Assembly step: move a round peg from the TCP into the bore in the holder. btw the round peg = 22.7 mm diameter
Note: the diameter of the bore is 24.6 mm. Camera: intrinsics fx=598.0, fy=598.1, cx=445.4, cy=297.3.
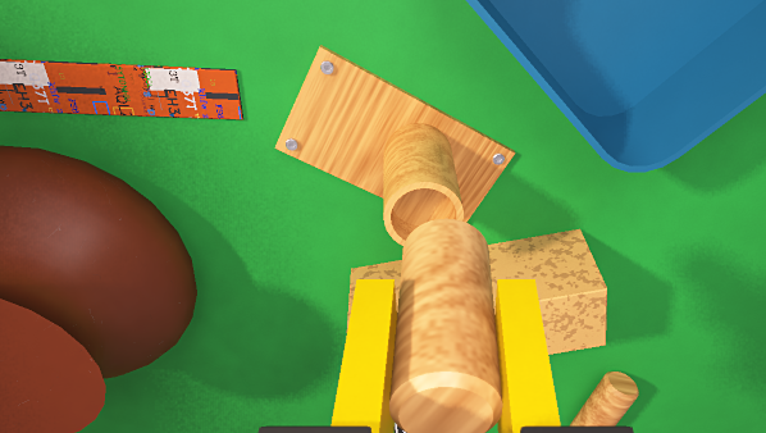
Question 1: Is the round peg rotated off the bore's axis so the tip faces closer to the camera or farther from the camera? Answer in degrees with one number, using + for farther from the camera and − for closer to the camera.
-1
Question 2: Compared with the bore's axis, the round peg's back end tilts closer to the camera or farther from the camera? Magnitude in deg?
farther, 1 deg
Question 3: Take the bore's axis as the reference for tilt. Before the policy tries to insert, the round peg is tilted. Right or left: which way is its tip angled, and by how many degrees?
Right, 5 degrees
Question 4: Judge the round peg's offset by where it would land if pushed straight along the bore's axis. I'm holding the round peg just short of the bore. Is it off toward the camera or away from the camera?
It's off toward the camera.
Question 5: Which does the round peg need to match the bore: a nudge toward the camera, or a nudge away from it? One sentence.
It needs a nudge away from the camera.
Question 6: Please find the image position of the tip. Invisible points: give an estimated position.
[445, 250]
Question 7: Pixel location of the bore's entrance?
[423, 217]
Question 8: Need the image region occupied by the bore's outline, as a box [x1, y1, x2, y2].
[390, 188, 456, 244]
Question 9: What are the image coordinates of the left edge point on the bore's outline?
[391, 221]
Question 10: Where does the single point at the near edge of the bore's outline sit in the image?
[420, 188]
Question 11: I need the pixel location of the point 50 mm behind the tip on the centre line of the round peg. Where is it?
[445, 399]
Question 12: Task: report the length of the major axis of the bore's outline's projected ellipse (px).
66 px
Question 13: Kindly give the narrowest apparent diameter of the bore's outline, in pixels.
56 px
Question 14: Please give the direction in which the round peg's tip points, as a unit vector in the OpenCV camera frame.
[0.00, -0.66, 0.75]
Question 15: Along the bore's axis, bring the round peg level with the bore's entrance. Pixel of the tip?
[431, 148]
